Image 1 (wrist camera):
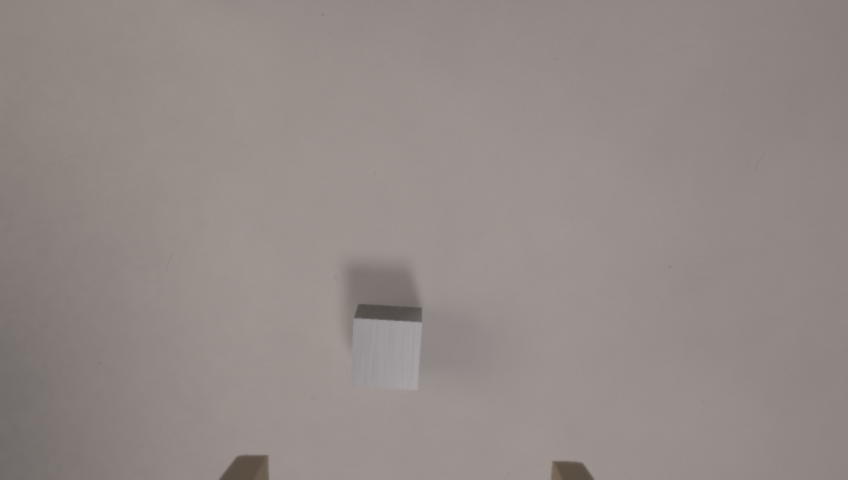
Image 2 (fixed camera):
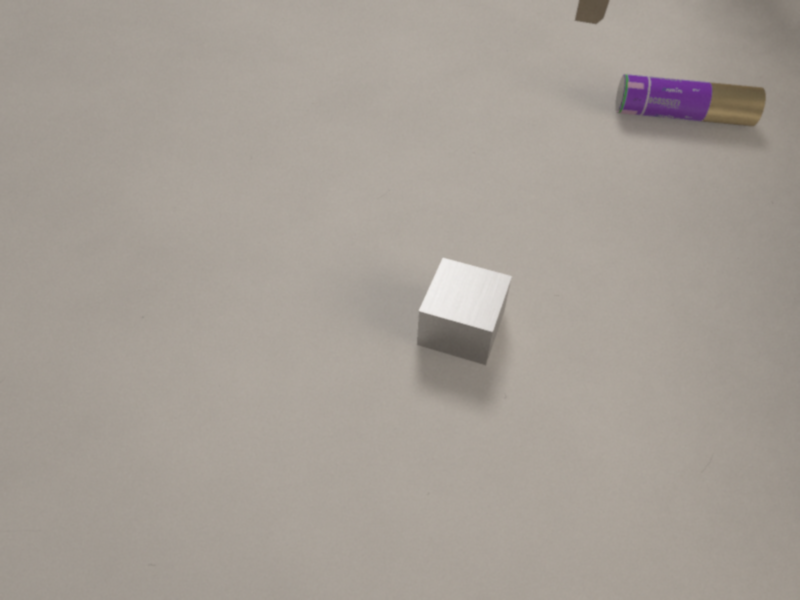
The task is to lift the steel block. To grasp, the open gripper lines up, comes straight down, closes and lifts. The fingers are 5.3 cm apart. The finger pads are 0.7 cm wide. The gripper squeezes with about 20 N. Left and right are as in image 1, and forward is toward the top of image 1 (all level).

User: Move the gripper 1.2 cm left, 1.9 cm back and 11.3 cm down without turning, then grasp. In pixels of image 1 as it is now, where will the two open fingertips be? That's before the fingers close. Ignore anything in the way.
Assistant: [312, 348] and [452, 351]

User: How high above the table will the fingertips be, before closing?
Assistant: 1.2 cm

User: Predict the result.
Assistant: It's held firmly, and lifts cleanly.

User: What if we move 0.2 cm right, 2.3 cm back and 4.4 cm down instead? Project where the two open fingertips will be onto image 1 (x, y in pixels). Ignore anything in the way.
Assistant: [319, 454] and [518, 458]
